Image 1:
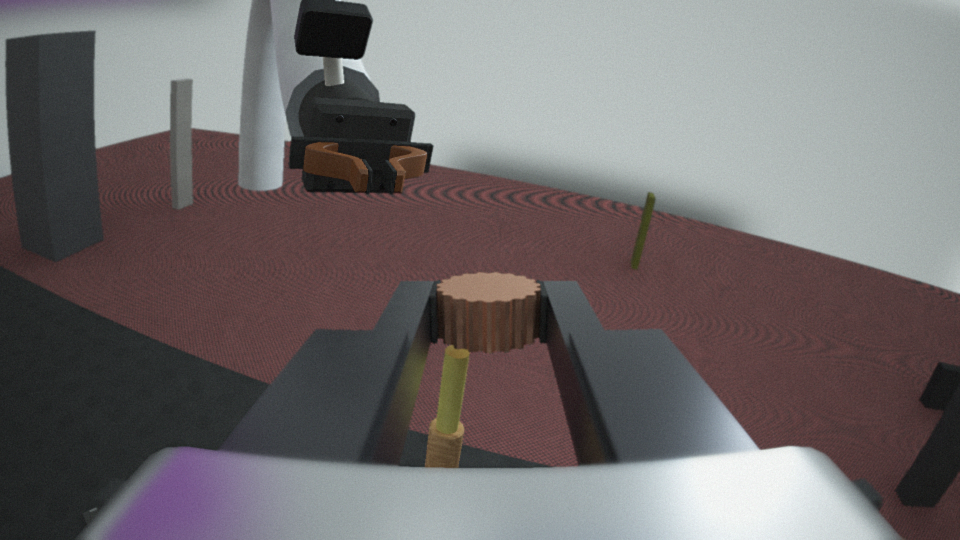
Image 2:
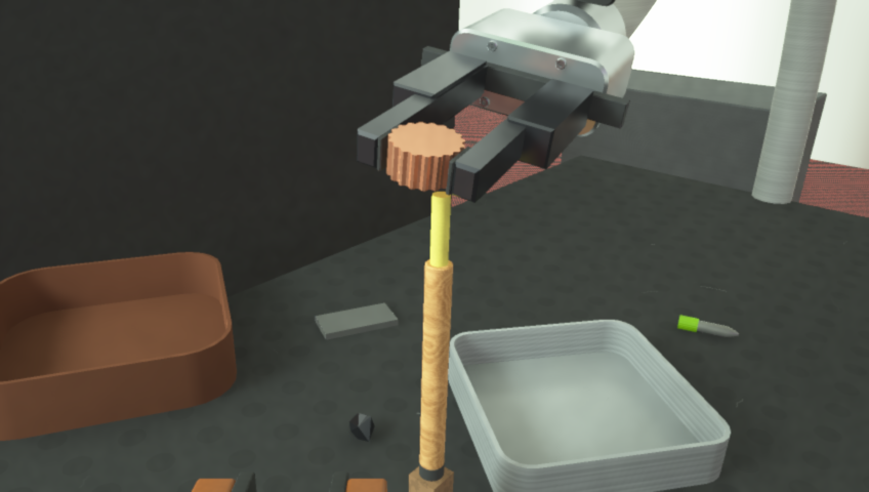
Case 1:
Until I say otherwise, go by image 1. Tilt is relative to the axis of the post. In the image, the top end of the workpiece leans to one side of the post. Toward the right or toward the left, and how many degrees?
Toward the left, 9°
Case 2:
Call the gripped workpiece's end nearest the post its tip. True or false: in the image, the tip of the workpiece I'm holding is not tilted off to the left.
True
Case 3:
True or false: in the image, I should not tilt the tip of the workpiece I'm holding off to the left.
False
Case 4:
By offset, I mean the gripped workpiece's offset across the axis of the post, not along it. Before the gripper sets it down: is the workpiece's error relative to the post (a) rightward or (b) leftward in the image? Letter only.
a
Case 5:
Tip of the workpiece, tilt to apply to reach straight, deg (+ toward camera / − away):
-8°
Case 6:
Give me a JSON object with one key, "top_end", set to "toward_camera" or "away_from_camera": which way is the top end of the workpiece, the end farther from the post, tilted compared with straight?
{"top_end": "away_from_camera"}
